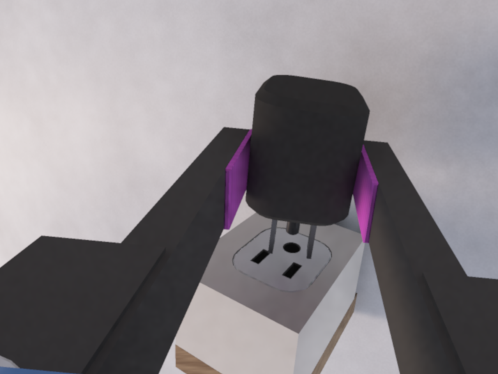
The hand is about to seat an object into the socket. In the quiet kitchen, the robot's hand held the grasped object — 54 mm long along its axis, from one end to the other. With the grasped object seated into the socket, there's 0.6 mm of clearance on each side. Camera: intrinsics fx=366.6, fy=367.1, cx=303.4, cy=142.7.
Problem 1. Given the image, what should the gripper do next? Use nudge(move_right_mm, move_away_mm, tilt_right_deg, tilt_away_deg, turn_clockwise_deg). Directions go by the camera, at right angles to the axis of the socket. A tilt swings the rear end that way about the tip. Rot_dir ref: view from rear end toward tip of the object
nudge(-2.0, 1.6, -2, 1, 26)
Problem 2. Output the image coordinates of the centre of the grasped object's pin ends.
(291, 241)
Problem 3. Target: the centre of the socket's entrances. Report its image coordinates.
(283, 255)
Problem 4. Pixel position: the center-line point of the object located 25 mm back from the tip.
(300, 177)
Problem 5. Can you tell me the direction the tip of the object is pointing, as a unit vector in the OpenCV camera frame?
[-0.14, 0.93, 0.35]
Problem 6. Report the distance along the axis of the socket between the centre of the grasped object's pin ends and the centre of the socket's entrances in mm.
7 mm
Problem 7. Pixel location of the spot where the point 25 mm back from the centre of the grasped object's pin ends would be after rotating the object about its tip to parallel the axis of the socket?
(298, 176)
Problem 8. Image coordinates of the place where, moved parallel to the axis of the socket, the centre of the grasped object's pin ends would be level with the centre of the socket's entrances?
(289, 259)
